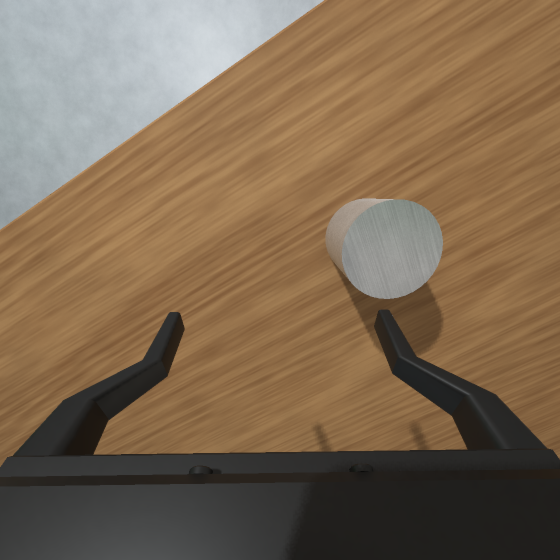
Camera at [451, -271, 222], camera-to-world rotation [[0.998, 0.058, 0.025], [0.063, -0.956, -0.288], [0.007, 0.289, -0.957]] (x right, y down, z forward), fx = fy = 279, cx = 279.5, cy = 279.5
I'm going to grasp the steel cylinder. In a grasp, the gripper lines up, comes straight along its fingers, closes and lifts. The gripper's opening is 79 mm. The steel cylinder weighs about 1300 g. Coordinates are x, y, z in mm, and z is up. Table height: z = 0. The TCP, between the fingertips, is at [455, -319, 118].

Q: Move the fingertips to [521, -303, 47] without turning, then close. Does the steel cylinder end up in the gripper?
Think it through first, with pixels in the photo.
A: Open fingertips: [322, 256] and [444, 255]
Their height above the table: 47 mm
Way in: clear.
The fingers overlap it by 16 mm from their tips.
Width at the pads: 59 mm
Once gripped, the pads press on it about 5° from head-on.
Weight: about 1300 g
Center of mass: [375, 243]
The pads can hold that.
Answer: Yes

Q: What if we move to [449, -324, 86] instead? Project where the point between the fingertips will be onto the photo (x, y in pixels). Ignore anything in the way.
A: [267, 302]

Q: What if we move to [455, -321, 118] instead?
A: [279, 323]

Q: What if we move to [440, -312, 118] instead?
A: [242, 301]

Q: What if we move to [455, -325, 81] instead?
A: [278, 300]

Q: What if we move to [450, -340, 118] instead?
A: [266, 364]

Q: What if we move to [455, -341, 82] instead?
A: [276, 328]

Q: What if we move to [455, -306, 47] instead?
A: [280, 254]
